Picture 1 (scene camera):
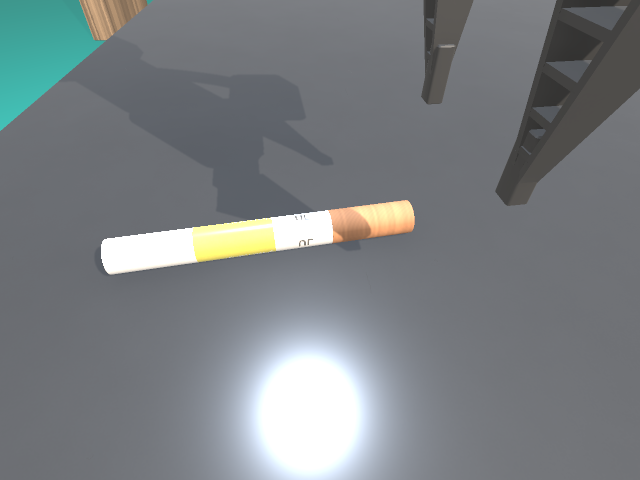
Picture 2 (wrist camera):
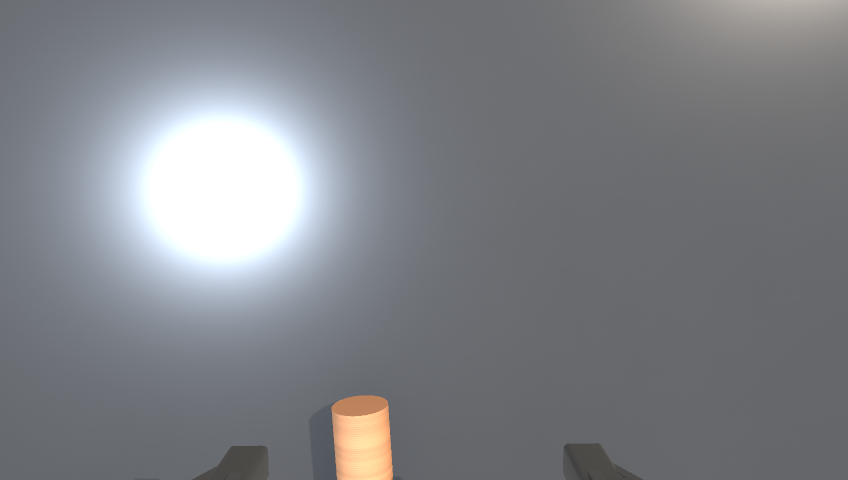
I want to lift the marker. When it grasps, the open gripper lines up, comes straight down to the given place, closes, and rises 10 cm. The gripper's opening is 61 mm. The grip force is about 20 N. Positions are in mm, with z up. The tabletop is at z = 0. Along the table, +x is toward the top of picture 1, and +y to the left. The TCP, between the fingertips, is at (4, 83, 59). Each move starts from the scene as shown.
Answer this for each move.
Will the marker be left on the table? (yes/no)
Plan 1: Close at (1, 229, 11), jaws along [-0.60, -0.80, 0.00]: yes
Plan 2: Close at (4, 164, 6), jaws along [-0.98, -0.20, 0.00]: no
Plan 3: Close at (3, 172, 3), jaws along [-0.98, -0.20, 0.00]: no
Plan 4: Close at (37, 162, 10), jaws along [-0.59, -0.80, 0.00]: yes
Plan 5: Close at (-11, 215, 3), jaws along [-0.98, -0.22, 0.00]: no
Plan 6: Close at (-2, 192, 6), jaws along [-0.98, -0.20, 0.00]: no
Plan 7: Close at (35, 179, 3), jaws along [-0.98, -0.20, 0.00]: yes
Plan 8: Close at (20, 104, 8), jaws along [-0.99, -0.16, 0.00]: no
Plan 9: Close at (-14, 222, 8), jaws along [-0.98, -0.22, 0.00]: no
